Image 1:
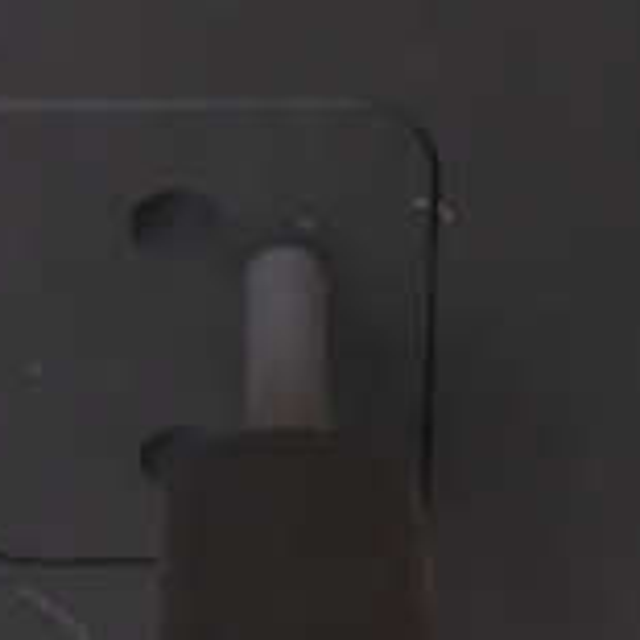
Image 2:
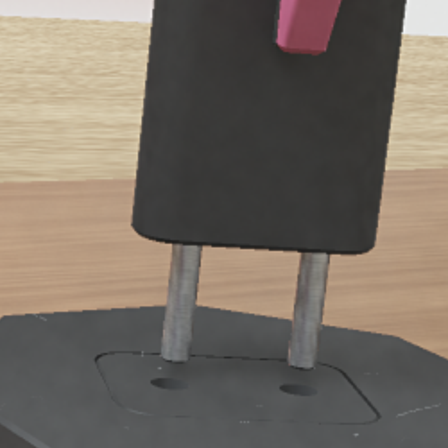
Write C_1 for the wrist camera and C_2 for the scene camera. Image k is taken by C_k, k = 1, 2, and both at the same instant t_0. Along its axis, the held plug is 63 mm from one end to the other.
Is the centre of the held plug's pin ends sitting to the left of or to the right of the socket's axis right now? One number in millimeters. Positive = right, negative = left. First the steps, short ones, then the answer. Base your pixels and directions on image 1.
Tip at (283, 387), socket at (181, 345)
Gap along the axis ≈ 1.7 mm
Pushed straight in, it lands at (283, 365)
Its miss has a component of 102.4 px right
Scale that way ≈ 16.47 px/mm
Offset = 102.4 / 16.47 = 6.2 mm
Answer: 6.2
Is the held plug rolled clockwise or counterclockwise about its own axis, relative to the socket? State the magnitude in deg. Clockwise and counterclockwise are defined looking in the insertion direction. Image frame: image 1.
clockwise, 1 degree
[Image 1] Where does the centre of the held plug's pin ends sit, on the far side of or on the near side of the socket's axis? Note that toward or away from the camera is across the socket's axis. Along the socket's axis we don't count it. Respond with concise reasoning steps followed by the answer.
Image 1: tip at (283, 387), socket at (181, 345)
Image 2: tip at (238, 363), socket at (234, 386)
Let g be the gap along the axis, d the offset away from image 1's camera, and s the offset to the right in image 1
s ≈ 6.2 mm
In image 1 it looks 2.2 mm out along the axis: 0.72 g + 0.7 d - 0.02 s = 2.2
In image 2 it looks 0.2 mm across the axis (right is positive): 0.98 d - 0.22 s = 0.2
Solving: g = 1.7 mm, d = 1.6 mm
Answer: far side
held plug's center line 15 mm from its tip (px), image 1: (288, 600)
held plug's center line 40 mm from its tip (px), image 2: (269, 94)
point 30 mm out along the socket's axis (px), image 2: (258, 183)
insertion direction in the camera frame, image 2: [-0.10, 0.96, 0.24]
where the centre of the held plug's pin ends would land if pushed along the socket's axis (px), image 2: (237, 374)
